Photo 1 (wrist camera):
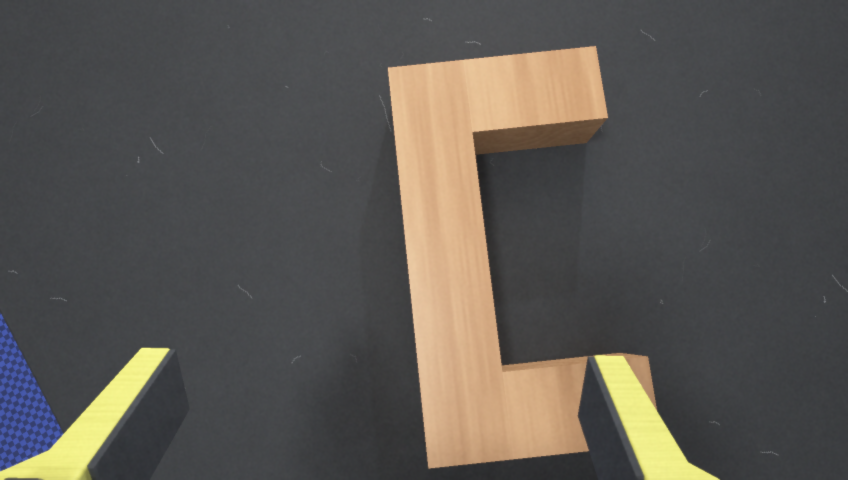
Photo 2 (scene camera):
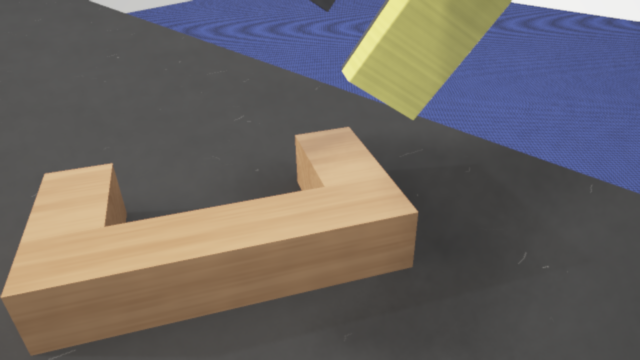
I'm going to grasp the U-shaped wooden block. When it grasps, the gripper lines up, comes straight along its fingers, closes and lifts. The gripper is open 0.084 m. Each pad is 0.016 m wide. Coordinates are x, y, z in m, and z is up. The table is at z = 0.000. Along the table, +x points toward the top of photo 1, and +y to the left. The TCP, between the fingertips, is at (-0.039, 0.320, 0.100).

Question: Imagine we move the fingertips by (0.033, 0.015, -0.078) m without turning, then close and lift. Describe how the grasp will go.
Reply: A finger hits the U-shaped wooden block on the way in.
